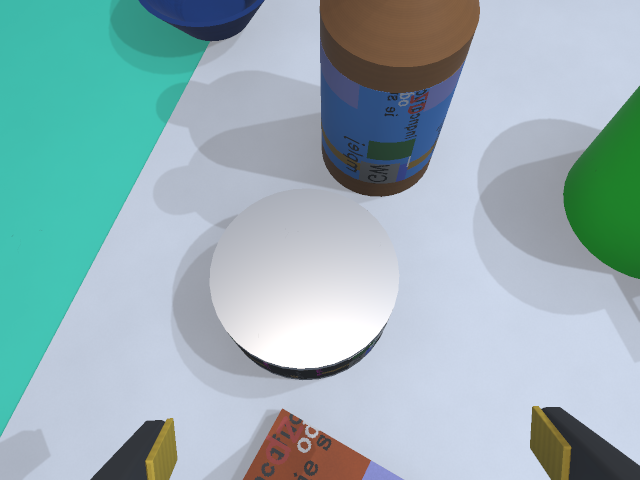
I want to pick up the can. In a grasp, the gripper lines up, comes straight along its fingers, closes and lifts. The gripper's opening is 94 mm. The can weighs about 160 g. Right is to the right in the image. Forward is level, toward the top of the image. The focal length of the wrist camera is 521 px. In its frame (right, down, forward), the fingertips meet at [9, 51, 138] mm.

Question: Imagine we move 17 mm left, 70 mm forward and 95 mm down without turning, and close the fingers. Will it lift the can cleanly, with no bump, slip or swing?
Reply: Yes.
